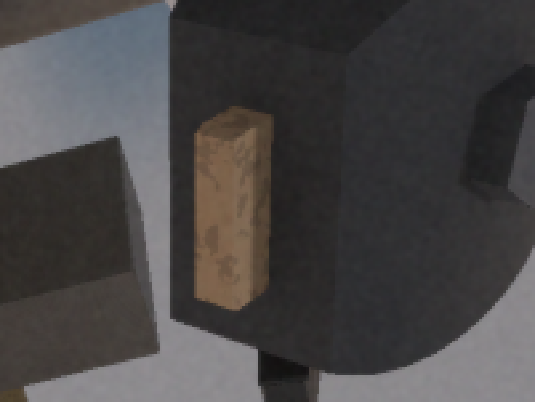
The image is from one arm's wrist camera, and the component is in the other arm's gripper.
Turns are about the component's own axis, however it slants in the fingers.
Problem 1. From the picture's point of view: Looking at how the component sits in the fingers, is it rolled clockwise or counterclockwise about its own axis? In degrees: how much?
Clockwise, 13.2°

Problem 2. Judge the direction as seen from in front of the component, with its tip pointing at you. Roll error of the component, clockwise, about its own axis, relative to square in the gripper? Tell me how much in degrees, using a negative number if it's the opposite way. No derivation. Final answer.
13.2

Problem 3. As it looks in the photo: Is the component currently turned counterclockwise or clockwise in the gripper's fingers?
Clockwise

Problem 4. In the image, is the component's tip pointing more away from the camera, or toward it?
Toward
